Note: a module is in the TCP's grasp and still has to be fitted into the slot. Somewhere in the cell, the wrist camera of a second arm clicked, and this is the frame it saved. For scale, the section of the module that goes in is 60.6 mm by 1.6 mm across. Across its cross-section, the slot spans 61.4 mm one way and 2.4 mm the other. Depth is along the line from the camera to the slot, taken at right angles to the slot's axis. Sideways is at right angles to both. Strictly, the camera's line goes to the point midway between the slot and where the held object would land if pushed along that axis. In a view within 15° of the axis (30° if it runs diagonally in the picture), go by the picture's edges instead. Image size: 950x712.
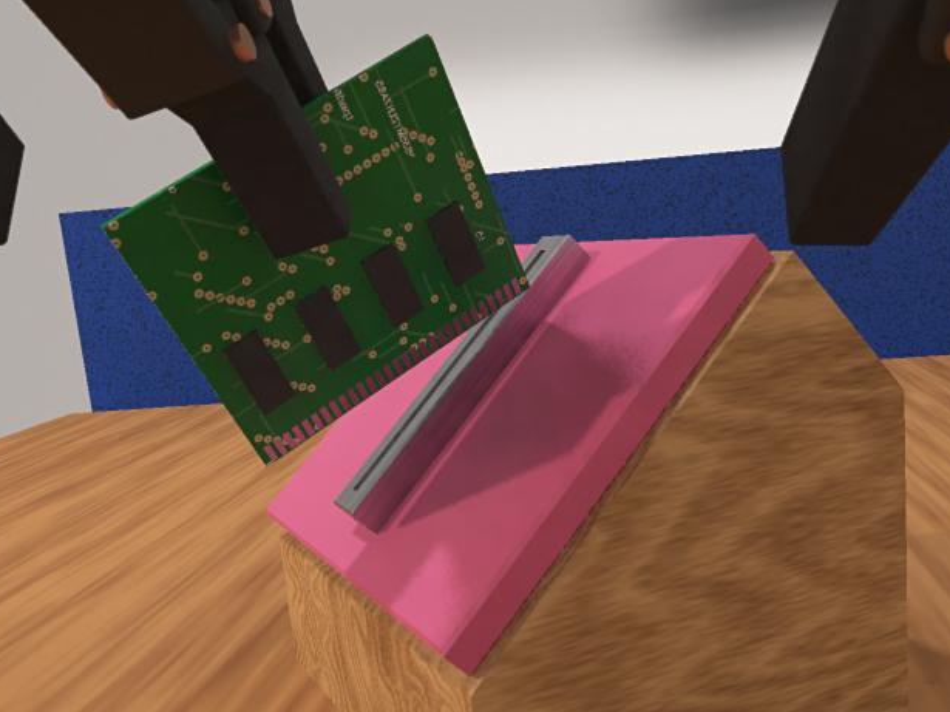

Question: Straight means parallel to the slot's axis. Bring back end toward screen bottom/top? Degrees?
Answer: Toward screen bottom, 17°
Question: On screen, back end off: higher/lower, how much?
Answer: Higher, 17°
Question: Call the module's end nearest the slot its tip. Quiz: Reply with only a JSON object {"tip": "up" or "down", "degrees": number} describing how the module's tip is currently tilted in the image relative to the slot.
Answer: {"tip": "down", "degrees": 17}
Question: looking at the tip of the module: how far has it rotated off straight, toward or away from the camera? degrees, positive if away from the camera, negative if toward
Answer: +16°
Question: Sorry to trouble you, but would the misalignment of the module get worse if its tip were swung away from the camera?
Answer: Yes
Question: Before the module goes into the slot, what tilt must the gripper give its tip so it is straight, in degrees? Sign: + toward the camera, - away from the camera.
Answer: +16°
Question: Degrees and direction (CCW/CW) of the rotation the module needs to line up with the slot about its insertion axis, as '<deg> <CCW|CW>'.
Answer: 7 CCW
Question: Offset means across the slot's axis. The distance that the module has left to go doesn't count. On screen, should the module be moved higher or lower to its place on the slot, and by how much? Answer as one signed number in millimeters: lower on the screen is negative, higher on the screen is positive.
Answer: +7.3 mm
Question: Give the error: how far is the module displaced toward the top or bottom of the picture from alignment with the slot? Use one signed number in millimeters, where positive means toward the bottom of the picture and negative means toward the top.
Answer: +7.3 mm
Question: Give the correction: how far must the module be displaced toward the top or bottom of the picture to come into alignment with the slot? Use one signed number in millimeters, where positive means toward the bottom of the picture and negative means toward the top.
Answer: -7.3 mm
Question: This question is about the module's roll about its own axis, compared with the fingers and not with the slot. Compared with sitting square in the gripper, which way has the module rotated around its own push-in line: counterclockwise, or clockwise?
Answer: It has rotated counterclockwise, by 31 degrees.
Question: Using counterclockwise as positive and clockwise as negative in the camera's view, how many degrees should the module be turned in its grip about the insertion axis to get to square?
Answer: -31°
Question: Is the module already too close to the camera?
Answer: Yes
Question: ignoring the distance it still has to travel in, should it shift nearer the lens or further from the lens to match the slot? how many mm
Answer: further from the lens, 5.8 mm
